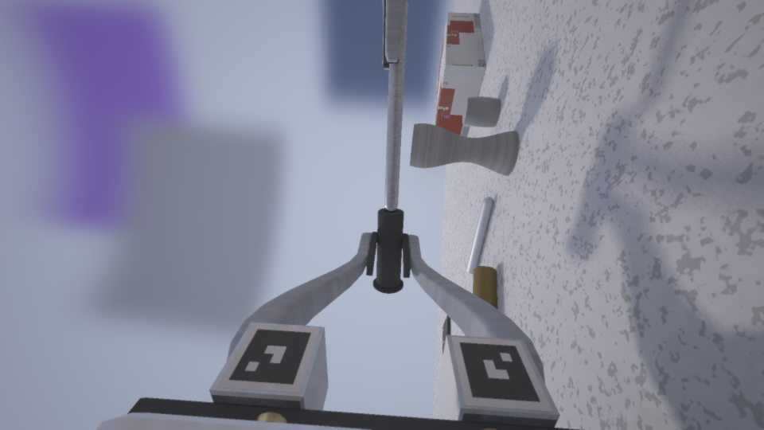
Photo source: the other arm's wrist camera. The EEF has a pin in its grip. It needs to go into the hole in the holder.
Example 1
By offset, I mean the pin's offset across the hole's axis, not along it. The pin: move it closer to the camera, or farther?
Farther
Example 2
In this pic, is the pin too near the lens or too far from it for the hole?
Too near
